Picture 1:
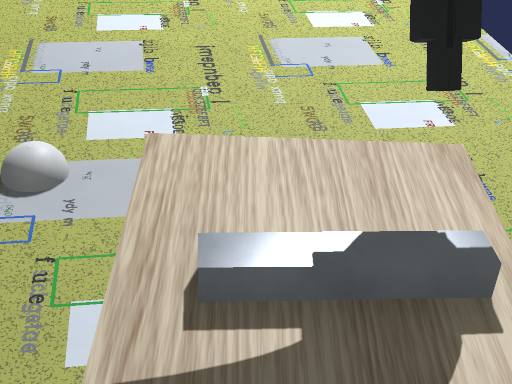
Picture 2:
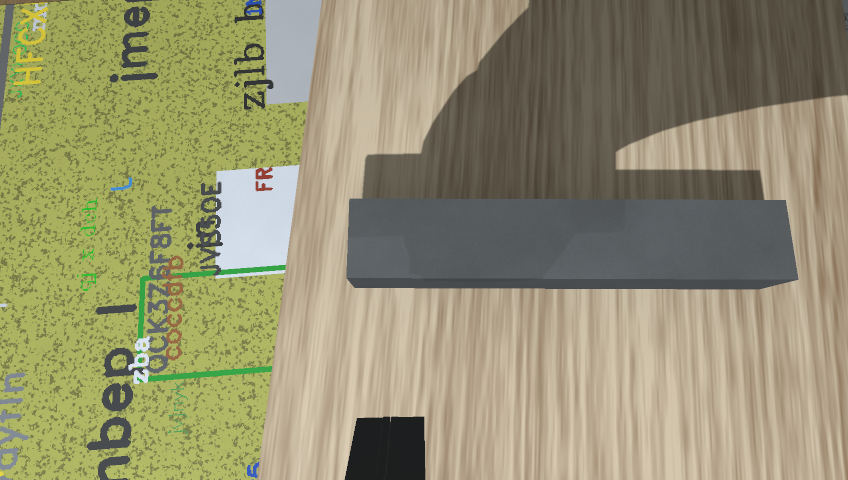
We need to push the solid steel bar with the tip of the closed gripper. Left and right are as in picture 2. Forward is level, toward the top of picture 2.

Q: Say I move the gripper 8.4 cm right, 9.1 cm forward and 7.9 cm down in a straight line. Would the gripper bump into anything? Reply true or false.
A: true
